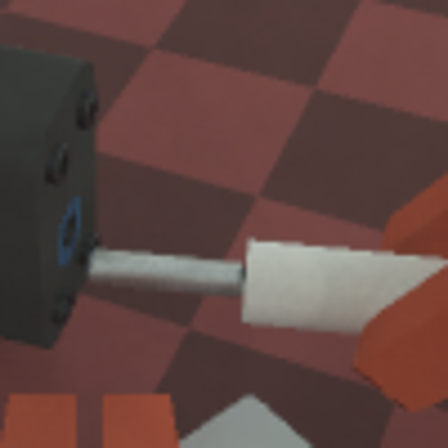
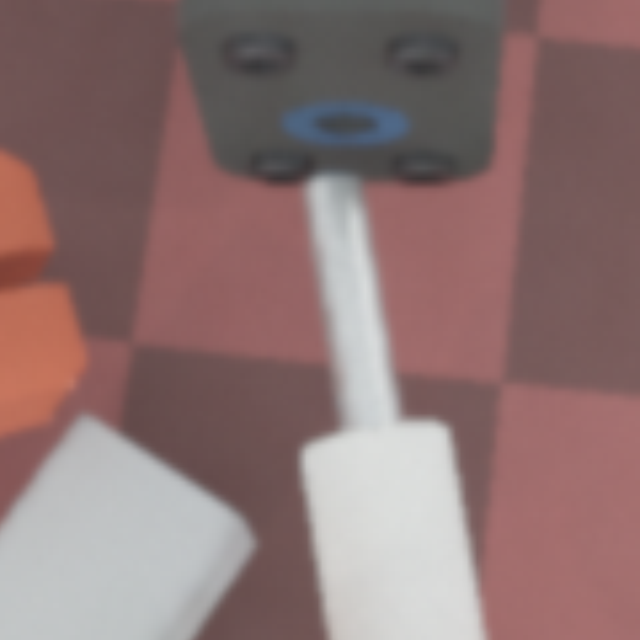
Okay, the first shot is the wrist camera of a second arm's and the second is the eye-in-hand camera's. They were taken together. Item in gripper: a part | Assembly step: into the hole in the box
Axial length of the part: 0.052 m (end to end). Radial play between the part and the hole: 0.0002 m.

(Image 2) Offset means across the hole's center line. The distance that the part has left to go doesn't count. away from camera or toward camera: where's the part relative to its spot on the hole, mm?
away from camera, 4 mm

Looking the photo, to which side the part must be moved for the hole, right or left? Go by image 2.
Right

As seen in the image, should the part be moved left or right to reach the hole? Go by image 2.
Right

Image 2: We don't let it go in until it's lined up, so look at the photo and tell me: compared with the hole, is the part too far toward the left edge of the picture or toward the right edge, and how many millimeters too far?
Toward the left edge, 1 mm

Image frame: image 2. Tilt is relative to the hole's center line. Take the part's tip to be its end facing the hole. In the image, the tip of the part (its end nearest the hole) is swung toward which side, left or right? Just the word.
left
